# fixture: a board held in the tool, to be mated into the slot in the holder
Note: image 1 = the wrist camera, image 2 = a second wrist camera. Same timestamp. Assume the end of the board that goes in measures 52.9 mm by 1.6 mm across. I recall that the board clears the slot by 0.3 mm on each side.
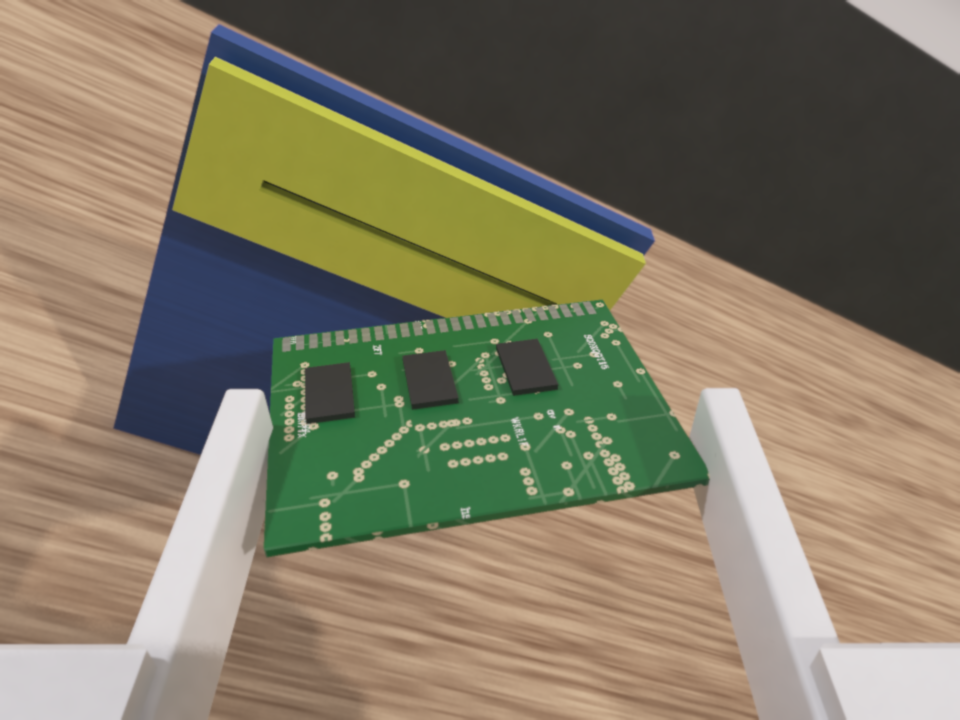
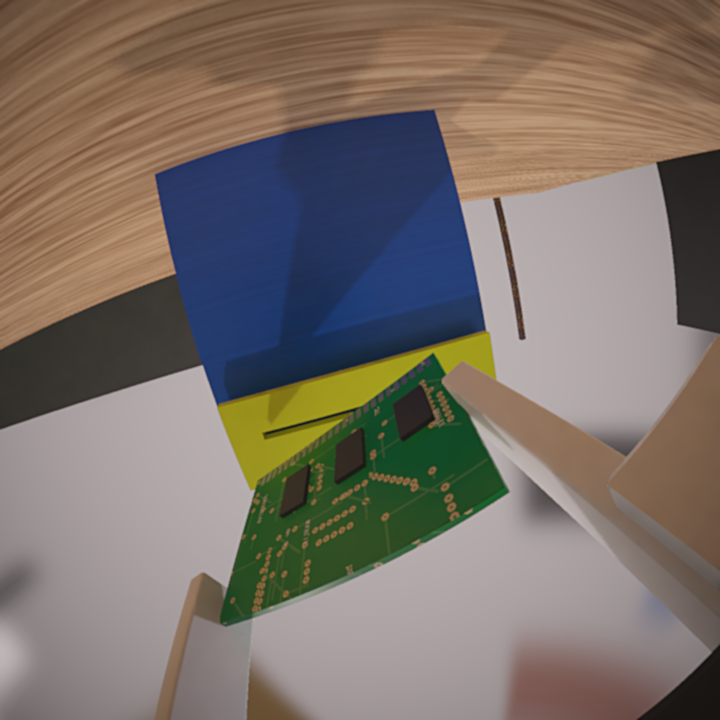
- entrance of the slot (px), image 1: (416, 250)
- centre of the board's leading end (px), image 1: (443, 321)
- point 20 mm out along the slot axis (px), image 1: (407, 322)
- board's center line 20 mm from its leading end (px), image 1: (466, 401)
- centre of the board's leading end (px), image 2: (338, 426)
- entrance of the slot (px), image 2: (362, 409)
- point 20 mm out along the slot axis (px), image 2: (376, 442)
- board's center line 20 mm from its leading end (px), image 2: (335, 486)
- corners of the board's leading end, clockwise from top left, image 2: (259, 478), (430, 353), (434, 359), (264, 482)
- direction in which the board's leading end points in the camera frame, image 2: [-0.03, -0.38, 0.93]
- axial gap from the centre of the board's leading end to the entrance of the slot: 12.6 mm
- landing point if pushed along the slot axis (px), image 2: (334, 407)
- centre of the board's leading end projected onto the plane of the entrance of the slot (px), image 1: (446, 277)

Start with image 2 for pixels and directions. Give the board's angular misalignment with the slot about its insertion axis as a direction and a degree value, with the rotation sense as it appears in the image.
anticlockwise 27 deg

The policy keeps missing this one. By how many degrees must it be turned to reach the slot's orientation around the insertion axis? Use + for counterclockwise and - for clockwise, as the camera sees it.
-27°

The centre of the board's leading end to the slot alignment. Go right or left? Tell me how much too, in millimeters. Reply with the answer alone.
6.7 mm right

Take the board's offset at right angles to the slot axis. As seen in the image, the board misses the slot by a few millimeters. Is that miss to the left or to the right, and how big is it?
To the left, 6.7 mm

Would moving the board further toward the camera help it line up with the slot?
No

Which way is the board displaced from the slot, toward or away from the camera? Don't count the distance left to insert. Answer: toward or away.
toward

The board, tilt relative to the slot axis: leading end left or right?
right

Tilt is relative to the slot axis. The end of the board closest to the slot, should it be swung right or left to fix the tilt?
It should be swung left.

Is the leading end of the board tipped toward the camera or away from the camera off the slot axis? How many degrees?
8 deg toward

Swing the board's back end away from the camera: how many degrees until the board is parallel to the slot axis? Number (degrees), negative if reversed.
-8

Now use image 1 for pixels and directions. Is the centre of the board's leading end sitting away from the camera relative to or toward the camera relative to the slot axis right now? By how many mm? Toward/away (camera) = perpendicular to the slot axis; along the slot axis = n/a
4.8 mm away

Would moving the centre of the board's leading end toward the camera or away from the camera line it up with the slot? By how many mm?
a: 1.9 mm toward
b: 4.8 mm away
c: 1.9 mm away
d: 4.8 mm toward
d
